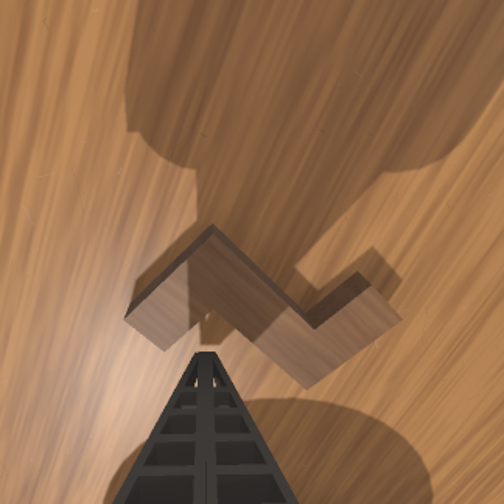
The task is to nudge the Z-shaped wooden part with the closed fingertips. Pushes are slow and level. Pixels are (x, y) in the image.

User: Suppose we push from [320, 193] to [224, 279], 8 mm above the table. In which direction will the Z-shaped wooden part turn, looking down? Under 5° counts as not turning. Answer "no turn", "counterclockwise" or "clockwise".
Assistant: counterclockwise
